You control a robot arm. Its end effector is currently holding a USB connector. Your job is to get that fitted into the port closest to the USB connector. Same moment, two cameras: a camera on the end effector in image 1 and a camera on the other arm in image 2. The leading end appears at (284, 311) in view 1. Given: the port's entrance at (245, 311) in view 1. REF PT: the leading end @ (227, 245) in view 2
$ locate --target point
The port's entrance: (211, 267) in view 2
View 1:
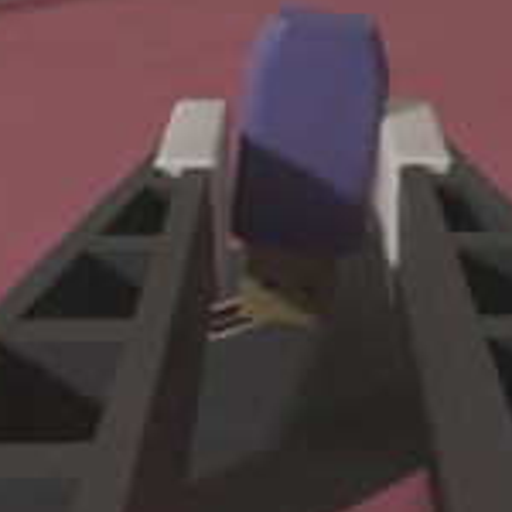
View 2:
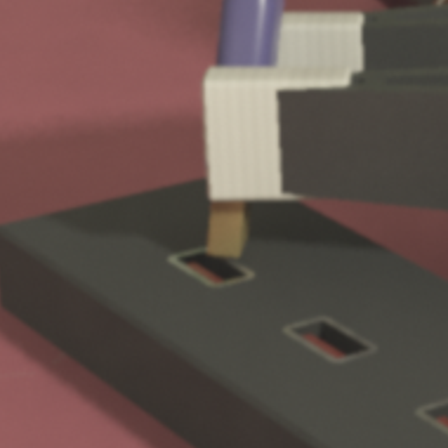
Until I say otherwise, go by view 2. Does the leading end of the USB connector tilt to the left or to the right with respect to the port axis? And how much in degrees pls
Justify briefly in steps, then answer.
Leading end at (227, 245)
30 mm back along its center line: (249, 41)
If it were straight, that would be at (213, 45)
The difference has a component of 36.1 px to the right
At about 7.36 px/mm, that's 36.1 / 7.36 = 4.9 mm
Its top leans asin(4.9 / 30) = 9° that way, so its leading end points to the left
So: 9° left
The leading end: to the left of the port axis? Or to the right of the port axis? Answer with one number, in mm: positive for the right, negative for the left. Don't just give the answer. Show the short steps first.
Leading end at (227, 245), port at (211, 267)
Gap along the axis ≈ 1.1 mm
Pushed straight in, it lands at (227, 252)
Its miss has a component of 17.7 px to the right
Scale that way ≈ 7.26 px/mm
Offset = 17.7 / 7.26 = 2.4 mm
So: 2.4
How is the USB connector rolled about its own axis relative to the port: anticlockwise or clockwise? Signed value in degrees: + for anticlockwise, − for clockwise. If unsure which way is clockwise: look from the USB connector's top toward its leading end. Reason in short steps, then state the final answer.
Across its leading end, its midline runs from (211, 244) to (243, 247)
Matched to the port, that would run from (213, 246) to (241, 245)
So it's rolled about 35° clockwise
So: -35
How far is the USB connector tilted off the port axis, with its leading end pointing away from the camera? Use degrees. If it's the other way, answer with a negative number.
-5
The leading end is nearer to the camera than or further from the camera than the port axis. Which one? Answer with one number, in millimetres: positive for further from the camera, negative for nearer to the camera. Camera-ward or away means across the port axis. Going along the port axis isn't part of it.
5.0
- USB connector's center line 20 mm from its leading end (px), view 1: (303, 180)
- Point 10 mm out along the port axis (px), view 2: (206, 200)
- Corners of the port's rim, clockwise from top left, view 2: (173, 258), (206, 250), (249, 275), (216, 284)
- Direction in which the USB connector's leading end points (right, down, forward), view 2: [-0.15, 0.97, 0.19]
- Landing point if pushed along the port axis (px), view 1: (284, 319)
